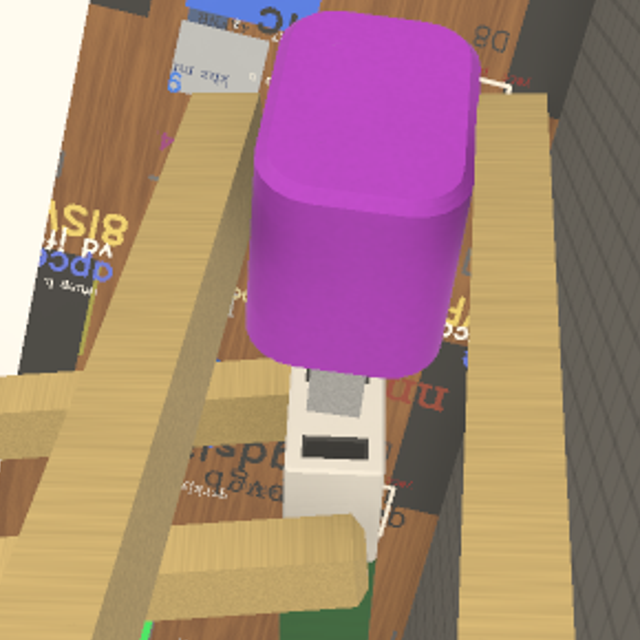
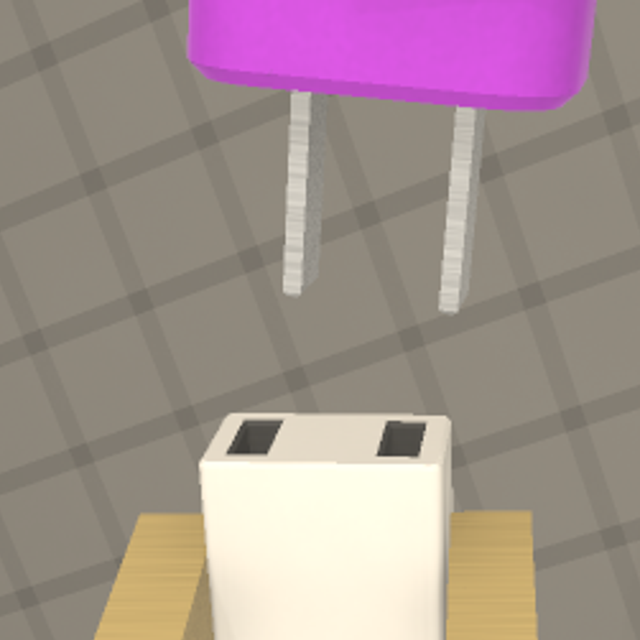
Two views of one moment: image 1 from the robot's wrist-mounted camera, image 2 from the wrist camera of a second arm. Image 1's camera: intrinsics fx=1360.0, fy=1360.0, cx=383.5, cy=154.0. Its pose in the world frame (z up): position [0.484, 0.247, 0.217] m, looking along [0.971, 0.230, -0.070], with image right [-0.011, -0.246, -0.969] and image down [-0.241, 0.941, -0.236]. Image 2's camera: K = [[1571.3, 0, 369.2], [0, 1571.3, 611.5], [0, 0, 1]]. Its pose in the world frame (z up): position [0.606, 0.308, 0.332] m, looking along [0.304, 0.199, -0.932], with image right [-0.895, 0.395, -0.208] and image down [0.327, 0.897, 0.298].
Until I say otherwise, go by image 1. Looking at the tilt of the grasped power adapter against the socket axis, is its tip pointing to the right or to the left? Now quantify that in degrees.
left, 2 degrees
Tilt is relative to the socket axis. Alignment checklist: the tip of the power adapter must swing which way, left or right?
right
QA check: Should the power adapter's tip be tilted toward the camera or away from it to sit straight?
The tip should be tilted 5° toward the camera.
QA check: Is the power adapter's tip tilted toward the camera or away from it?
The tip is tilted 5° away from the camera.
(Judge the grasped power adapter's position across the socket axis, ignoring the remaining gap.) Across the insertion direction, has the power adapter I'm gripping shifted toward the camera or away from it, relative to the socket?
It has shifted toward the camera.
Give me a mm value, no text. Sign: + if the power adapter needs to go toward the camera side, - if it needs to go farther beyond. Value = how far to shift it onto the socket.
-4.5
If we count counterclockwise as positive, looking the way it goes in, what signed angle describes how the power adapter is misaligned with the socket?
-4°
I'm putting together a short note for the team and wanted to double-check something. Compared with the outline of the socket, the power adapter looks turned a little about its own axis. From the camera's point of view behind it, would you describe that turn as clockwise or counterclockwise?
Clockwise
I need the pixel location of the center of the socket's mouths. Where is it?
(336, 409)
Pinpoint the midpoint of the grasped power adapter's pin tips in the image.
(339, 368)
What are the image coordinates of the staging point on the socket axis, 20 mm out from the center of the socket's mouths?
(343, 295)
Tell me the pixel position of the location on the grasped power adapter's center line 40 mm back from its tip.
(371, 120)
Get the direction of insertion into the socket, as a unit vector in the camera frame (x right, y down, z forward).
[-0.06, 0.79, 0.61]
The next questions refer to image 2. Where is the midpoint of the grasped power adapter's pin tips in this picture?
(376, 297)
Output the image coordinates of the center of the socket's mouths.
(328, 437)
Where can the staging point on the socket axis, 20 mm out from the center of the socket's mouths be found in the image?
(317, 202)
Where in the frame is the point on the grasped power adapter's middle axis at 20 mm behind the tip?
(394, 38)
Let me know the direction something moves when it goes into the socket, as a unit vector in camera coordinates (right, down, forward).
[0.03, 0.89, 0.46]
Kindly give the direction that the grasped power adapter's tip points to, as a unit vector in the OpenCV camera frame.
[-0.07, 0.90, 0.43]
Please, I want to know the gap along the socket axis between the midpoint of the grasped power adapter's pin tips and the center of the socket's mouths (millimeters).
12.3 mm
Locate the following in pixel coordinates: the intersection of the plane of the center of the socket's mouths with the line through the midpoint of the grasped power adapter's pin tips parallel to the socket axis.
(380, 438)
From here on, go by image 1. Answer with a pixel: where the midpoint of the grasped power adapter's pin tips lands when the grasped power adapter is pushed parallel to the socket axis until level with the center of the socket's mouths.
(334, 436)
